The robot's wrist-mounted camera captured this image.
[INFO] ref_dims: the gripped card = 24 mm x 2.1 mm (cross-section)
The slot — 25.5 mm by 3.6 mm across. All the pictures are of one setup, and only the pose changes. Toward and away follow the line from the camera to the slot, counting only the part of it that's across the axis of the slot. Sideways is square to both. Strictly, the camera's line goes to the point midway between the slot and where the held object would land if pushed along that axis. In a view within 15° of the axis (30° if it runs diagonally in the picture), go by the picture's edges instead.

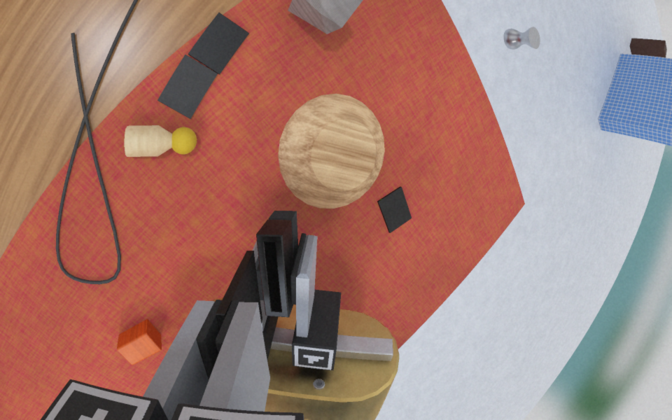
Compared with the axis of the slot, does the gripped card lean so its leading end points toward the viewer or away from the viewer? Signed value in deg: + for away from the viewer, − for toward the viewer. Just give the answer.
3

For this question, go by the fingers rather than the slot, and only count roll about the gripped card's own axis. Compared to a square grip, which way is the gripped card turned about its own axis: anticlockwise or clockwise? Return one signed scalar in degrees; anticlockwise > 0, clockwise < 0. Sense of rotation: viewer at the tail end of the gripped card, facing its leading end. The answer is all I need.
0
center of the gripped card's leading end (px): x=254, y=286

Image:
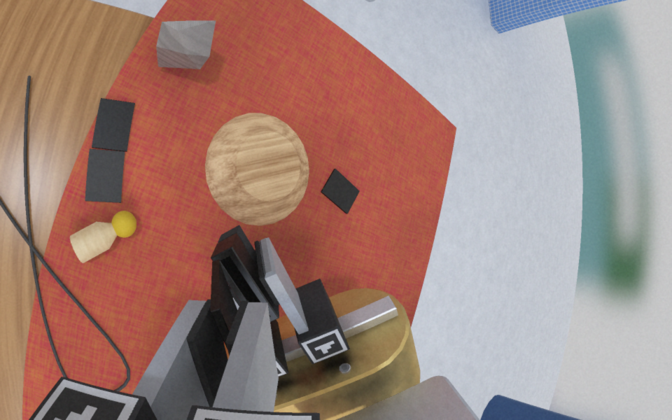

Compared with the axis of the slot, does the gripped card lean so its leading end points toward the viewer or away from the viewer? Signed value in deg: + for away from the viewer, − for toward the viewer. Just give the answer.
6

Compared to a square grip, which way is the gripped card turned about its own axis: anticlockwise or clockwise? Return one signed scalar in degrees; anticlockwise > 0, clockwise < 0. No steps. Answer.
12

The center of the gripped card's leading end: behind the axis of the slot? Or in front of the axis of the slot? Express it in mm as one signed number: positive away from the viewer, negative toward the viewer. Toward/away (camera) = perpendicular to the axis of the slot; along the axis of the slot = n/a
-1.1
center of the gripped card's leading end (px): x=228, y=295

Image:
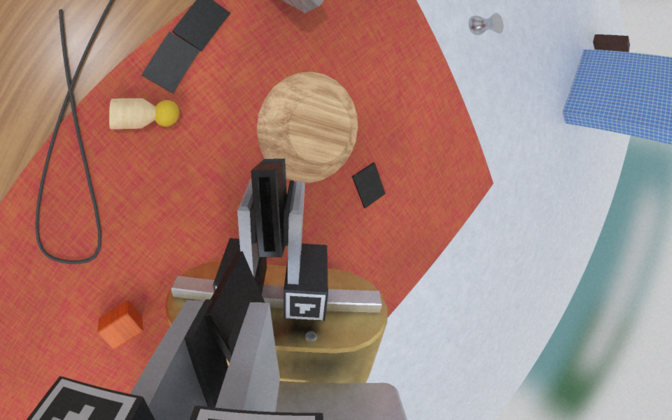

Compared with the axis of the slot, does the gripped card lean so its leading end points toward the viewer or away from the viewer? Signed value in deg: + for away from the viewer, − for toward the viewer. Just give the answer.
0

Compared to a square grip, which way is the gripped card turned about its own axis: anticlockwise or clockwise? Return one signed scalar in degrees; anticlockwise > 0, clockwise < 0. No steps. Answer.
16

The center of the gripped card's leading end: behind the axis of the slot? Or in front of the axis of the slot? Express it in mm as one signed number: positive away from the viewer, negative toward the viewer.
16.1
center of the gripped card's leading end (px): x=254, y=286

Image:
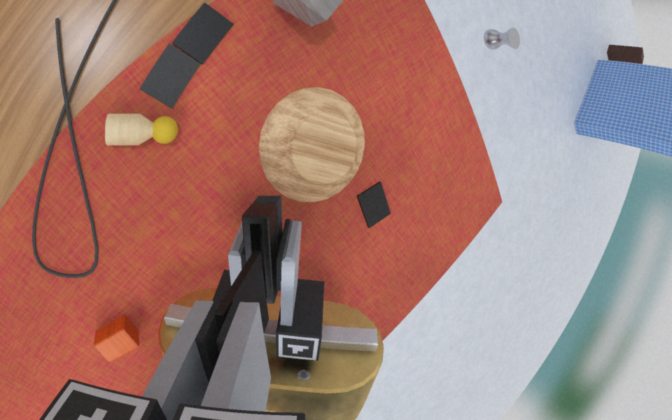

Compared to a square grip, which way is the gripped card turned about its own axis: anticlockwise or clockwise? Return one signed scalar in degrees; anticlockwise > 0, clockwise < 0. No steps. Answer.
0

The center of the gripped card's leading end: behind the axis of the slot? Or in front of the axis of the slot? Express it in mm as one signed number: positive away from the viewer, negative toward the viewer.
3.7
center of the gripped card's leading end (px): x=261, y=286

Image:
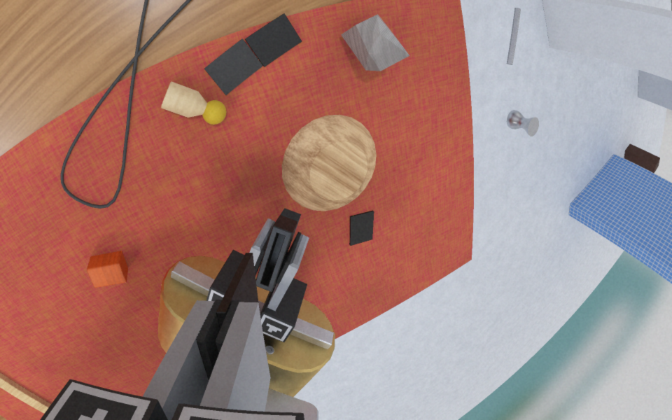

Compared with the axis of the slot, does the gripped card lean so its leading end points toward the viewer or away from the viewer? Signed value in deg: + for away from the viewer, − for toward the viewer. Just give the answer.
5

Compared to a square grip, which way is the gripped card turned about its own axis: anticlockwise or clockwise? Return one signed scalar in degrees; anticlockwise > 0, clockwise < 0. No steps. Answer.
0

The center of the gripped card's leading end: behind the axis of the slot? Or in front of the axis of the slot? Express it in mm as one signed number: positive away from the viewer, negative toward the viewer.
-9.9
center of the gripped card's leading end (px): x=253, y=288

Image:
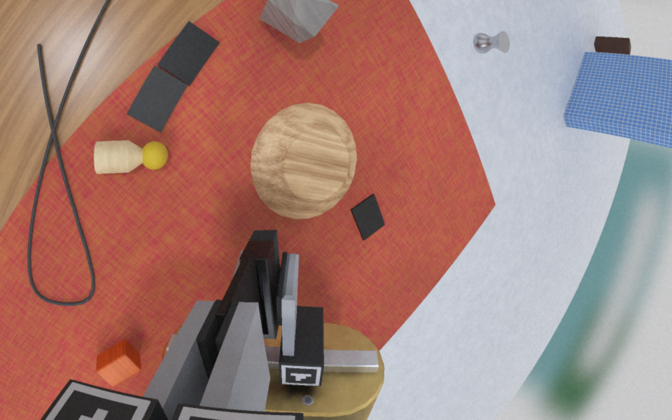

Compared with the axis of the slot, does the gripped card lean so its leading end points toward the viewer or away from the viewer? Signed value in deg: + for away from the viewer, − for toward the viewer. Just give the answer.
0

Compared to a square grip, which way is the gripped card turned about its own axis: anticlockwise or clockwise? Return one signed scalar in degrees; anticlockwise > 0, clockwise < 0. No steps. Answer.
0

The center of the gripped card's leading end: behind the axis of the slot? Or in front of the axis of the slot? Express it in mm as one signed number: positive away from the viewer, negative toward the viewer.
-5.8
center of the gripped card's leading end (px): x=254, y=286

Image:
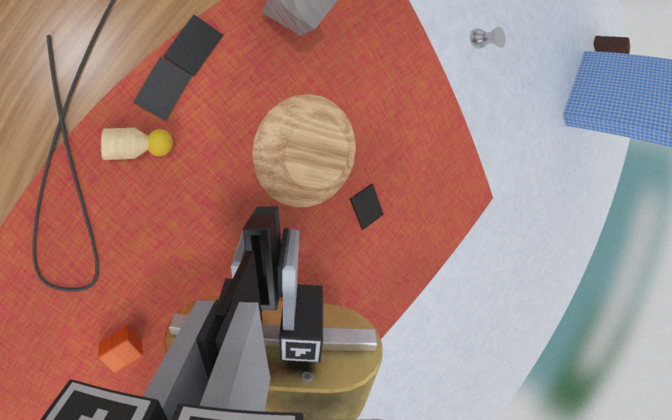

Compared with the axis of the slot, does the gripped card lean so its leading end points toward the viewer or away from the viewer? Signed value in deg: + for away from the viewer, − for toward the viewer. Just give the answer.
0

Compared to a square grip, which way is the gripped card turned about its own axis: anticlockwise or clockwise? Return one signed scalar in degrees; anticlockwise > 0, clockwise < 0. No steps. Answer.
0

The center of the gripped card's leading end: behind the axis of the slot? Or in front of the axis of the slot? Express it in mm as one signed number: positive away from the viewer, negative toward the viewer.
0.0
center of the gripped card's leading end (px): x=254, y=286

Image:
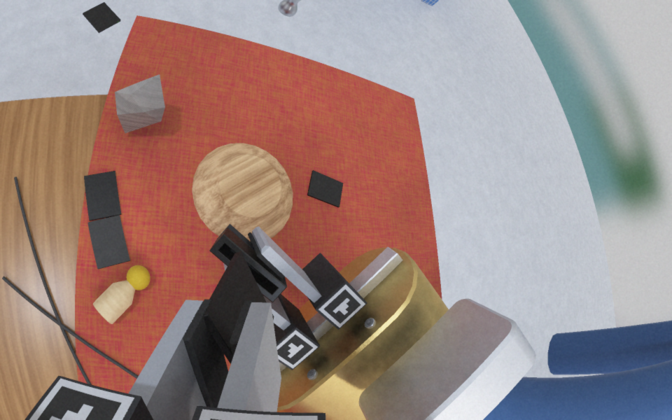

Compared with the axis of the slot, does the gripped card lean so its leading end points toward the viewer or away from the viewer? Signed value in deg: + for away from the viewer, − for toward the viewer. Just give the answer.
-12

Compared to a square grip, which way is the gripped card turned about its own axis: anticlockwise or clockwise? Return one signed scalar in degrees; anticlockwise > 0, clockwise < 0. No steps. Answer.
18

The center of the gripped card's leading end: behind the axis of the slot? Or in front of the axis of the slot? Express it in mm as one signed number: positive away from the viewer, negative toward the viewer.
-1.2
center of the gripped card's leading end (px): x=255, y=286
